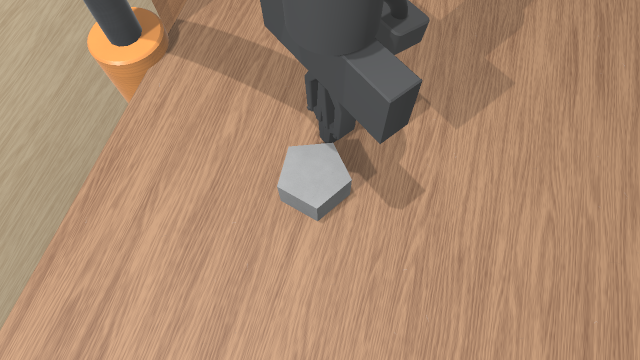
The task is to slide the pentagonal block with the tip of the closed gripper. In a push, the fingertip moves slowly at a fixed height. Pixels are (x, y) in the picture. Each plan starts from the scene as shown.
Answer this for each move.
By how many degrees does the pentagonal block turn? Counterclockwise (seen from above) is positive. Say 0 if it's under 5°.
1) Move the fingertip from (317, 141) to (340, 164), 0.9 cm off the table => -34
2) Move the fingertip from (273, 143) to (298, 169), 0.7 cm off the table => 0
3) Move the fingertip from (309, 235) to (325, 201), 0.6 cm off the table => 21
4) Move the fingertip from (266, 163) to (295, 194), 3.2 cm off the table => 37
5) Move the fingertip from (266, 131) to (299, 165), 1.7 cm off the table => 0
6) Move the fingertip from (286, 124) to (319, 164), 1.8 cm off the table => -14
